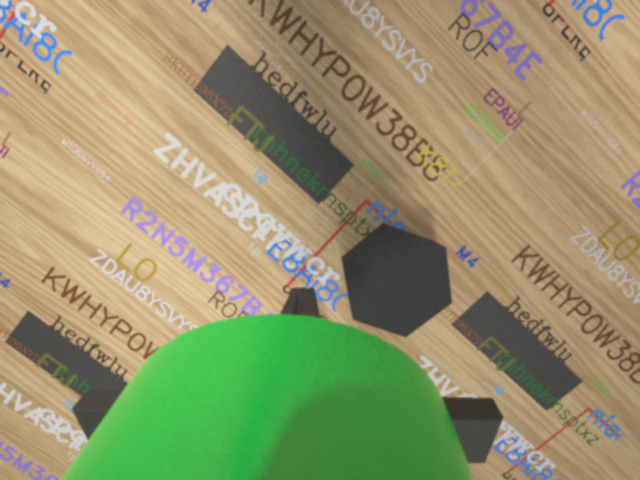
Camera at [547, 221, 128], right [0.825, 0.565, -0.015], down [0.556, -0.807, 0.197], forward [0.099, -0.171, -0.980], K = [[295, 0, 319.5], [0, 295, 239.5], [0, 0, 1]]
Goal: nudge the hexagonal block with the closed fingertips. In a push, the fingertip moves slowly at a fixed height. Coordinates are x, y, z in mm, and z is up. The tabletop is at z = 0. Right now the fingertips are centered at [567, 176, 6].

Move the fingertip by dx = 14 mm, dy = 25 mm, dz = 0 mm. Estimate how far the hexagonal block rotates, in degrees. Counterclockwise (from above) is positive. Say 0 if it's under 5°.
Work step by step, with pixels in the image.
The push goes from [303, 293] to [363, 265].
In the image, it goes mostly right.
The center of mass is at [394, 279].
The push's line passes above the center of mass.
Pushing right, above the center of mass, turns it clockwise.
Answer: -15

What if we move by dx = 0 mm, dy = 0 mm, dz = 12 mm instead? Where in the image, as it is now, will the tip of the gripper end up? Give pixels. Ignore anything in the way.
[301, 304]
